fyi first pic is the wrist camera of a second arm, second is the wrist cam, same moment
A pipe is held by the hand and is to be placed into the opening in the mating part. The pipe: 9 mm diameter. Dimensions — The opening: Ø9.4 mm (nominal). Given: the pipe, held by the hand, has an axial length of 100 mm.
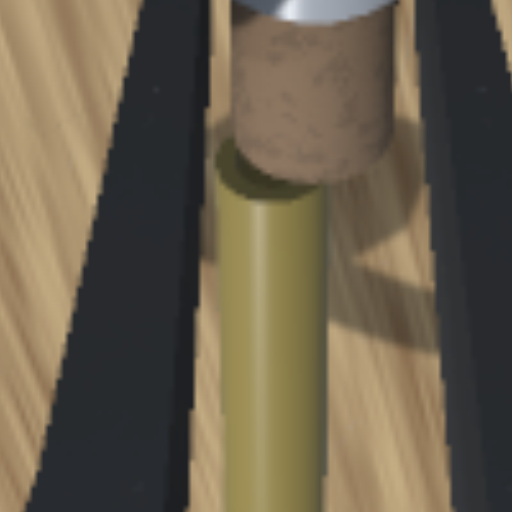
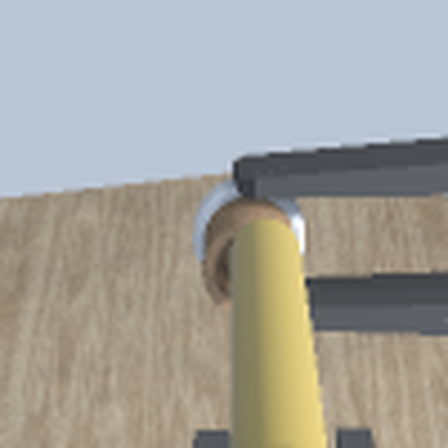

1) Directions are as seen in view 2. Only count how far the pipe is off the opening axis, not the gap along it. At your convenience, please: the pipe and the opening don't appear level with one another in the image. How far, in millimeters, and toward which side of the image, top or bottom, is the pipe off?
Toward the top, 3.2 mm
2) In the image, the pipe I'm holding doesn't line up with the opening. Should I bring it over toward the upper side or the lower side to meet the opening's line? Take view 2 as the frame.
lower
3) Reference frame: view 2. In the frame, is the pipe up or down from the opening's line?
It's up from the line in the frame.
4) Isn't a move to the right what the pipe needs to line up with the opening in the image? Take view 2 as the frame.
No
